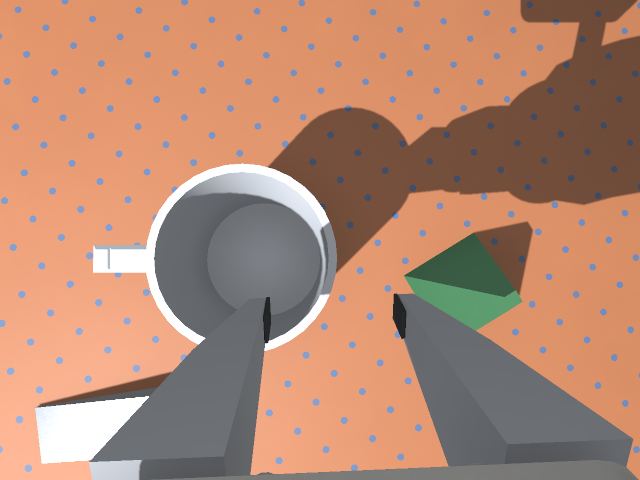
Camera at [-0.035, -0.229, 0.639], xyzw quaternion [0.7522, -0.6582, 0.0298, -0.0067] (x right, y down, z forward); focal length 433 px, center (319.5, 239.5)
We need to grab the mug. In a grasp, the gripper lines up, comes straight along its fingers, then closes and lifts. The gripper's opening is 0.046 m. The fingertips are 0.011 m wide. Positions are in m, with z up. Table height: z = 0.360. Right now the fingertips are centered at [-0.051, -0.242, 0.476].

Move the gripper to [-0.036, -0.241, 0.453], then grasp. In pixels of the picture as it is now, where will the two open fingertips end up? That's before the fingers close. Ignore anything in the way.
[277, 266] and [385, 263]

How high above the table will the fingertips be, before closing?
0.093 m

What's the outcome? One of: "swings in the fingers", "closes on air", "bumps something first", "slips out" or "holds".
holds
